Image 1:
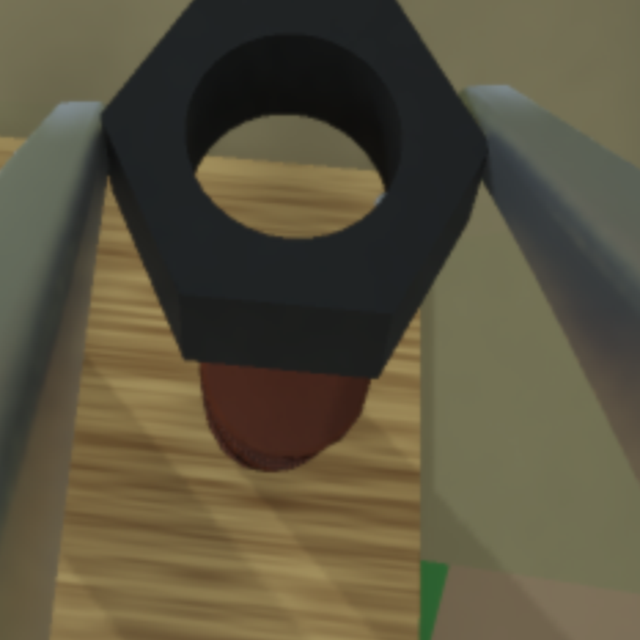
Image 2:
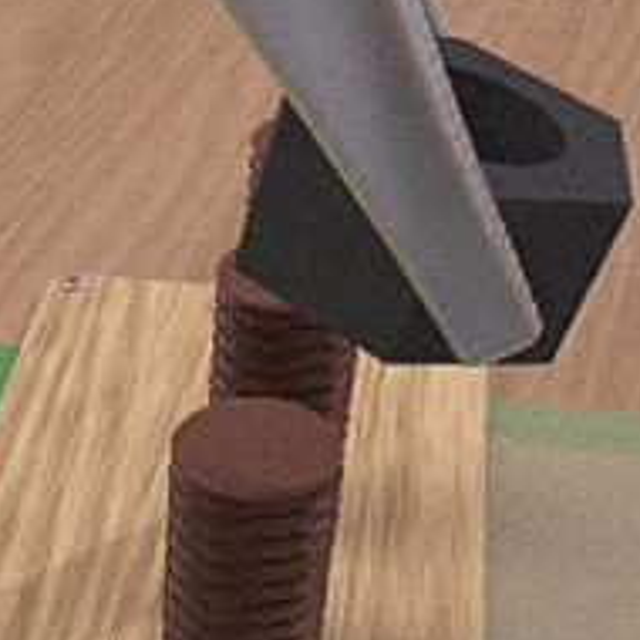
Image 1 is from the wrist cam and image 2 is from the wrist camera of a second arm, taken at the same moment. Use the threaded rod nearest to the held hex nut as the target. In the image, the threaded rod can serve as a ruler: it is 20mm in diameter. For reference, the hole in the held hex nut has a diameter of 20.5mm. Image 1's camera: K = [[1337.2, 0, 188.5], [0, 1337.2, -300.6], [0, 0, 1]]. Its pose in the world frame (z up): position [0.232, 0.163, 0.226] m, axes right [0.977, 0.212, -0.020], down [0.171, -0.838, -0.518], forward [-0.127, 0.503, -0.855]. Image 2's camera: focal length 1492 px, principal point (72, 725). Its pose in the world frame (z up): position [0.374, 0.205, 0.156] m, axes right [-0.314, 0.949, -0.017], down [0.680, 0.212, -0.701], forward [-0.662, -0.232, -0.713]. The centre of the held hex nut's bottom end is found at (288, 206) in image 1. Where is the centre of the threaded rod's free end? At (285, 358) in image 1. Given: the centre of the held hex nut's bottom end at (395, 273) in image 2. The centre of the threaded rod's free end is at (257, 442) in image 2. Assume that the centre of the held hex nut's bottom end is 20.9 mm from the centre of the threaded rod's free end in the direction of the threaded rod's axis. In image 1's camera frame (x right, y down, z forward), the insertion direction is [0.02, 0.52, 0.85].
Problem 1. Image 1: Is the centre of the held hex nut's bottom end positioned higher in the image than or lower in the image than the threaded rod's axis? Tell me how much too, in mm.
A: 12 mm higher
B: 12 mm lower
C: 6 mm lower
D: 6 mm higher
A
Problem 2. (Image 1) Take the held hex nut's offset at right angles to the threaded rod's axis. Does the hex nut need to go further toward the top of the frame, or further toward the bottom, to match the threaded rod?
Further toward the bottom
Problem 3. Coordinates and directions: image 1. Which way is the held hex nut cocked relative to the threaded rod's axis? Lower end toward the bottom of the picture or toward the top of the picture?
down
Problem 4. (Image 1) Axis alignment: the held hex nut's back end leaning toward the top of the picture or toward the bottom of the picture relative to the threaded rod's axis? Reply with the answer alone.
up
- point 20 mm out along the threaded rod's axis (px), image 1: (294, 338)
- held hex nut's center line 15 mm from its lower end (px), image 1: (292, 139)
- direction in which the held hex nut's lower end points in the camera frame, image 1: [0.03, 0.70, 0.72]
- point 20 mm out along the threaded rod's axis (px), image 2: (271, 277)
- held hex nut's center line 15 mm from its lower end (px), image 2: (453, 130)
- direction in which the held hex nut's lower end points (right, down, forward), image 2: [-0.21, 0.67, 0.71]
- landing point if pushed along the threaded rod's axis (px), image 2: (369, 446)
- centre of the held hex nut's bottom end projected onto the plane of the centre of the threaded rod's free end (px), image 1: (280, 241)
